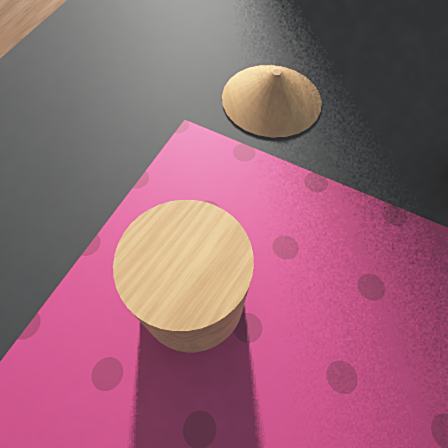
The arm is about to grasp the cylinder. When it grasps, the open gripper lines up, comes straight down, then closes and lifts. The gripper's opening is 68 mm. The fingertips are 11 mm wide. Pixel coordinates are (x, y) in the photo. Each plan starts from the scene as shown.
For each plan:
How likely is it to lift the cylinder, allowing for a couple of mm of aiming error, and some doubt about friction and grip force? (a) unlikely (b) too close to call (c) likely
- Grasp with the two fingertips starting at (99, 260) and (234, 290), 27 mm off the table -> a
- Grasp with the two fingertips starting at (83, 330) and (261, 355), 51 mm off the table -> a
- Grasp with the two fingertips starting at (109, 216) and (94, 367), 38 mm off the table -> a
